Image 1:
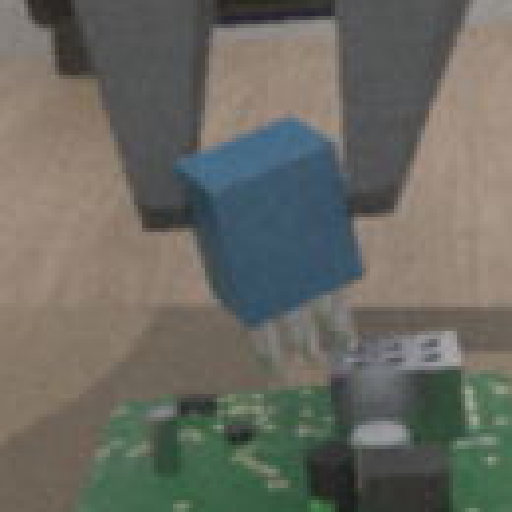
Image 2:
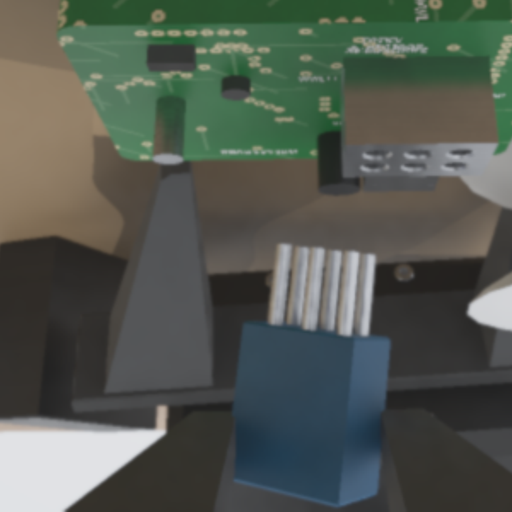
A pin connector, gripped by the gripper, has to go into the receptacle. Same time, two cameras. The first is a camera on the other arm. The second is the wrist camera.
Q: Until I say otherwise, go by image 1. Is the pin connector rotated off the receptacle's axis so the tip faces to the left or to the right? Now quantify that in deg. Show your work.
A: Tip at (306, 354)
20 mm back along its center line: (270, 219)
If it were straight, that would be at (292, 204)
The difference has a component of 21.6 px to the left
At about 8.23 px/mm, that's 21.6 / 8.23 = 2.6 mm
Its tail end leans asin(2.6 / 20) = 7° that way, so its tip points to the right
So: 7° right
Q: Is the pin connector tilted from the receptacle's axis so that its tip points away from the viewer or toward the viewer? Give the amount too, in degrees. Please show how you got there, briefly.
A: If it were straight, the pin connector would be seen about 68° from end-on
It's seen about 57° from end-on
Its tail end leans 68 - 57 = 11° toward the viewer, so its tip points away from the viewer
So: 11° away
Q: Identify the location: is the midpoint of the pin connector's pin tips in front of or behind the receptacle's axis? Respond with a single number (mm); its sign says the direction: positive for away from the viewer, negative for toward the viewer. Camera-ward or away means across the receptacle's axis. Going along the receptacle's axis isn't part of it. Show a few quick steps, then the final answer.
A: Image 1: tip at (306, 354), receptacle at (393, 352)
Image 2: tip at (325, 249), receptacle at (417, 160)
Let g be the gap along the axis, d the offset away from image 1's camera, and s the offset to the right in image 1
s ≈ -11.7 mm
In image 1 it looks 0.5 mm out along the axis: 0.93 g + 0.38 d + 0.01 s = 0.5
In image 2 it looks 11.2 mm out along the axis: 0.95 g - 0.3 d + 0.03 s = 11.2
Solving: g = 7.1 mm, d = -15.9 mm
So: -15.9
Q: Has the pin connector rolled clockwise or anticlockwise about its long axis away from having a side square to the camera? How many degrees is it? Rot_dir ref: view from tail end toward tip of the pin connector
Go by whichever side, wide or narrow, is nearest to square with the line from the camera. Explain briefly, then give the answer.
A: Across its tip, its midline runs from (266, 374) to (345, 335)
Square to the camera, that would run from (262, 366) to (350, 343)
So it's rolled about 19° anticlockwise
So: 19° anticlockwise
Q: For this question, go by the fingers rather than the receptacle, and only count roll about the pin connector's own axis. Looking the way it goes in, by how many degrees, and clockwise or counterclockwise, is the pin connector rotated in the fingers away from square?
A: It's rotated 28° counterclockwise away from square.
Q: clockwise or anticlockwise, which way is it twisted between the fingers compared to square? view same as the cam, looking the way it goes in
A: anticlockwise
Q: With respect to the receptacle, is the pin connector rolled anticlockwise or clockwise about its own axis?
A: anticlockwise
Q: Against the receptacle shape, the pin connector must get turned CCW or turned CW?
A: CW
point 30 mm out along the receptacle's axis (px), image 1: (378, 145)
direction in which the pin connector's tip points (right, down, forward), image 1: [0.18, 0.86, 0.48]
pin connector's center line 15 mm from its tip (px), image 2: (313, 367)
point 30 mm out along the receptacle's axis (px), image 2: (434, 424)
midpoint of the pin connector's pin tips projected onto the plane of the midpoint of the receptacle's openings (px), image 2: (324, 197)
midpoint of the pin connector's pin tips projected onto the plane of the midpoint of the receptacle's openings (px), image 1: (311, 406)
